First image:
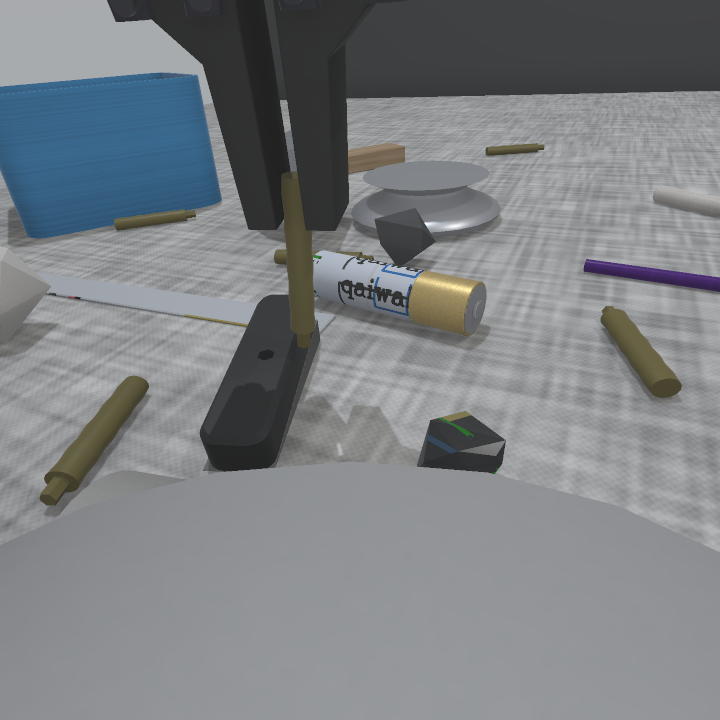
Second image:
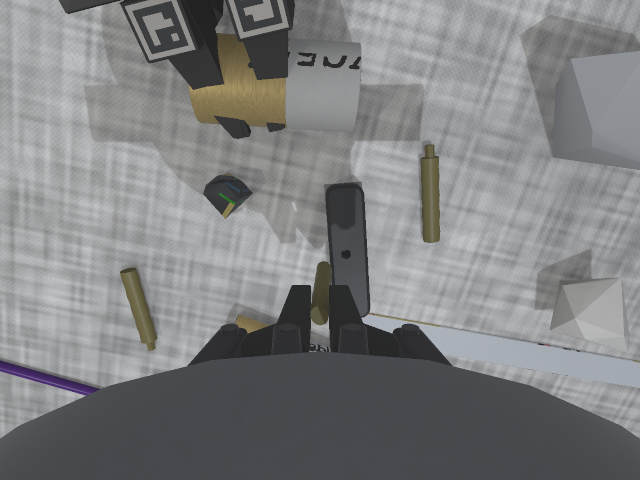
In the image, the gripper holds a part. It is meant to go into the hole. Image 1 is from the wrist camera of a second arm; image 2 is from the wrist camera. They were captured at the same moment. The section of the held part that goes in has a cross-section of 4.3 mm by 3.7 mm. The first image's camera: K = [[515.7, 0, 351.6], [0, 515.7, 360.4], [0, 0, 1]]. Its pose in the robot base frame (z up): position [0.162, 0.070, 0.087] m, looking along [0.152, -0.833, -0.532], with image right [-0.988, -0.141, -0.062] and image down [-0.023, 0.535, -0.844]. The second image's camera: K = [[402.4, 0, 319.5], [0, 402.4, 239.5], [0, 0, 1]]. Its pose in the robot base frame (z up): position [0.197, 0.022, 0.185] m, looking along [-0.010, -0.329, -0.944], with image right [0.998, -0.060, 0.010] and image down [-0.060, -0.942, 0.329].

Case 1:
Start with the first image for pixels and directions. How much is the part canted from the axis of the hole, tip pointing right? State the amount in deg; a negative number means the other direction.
-6

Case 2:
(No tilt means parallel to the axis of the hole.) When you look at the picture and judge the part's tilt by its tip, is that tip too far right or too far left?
The tip is too far left.

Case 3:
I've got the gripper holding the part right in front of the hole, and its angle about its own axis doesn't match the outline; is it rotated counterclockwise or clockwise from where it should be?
It's rotated 13° counterclockwise from where it should be.

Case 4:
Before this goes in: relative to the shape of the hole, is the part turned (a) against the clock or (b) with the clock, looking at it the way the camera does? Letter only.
a

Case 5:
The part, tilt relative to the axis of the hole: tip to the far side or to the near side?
Near side

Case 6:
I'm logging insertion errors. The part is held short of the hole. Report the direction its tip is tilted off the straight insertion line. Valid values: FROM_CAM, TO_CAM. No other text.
TO_CAM

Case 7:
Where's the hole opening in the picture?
(266, 354)

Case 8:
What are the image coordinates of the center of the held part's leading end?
(304, 344)

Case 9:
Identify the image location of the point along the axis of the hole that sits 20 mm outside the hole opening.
(251, 292)

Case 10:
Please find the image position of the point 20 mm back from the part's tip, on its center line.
(300, 277)

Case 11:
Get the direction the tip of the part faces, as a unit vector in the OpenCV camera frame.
[0.00, 0.84, 0.54]

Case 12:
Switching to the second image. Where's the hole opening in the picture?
(346, 254)

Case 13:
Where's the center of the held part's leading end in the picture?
(324, 264)

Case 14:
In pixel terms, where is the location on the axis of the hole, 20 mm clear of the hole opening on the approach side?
(349, 266)

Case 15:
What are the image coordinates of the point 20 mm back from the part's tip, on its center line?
(322, 284)

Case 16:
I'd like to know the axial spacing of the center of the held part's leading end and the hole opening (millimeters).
0.4

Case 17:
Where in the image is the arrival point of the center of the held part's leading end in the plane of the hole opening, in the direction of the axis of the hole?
(324, 264)

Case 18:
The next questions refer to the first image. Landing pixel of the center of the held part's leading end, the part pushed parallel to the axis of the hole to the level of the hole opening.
(304, 345)

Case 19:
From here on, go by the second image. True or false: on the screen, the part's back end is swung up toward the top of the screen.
False

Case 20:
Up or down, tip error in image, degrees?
Up 8°
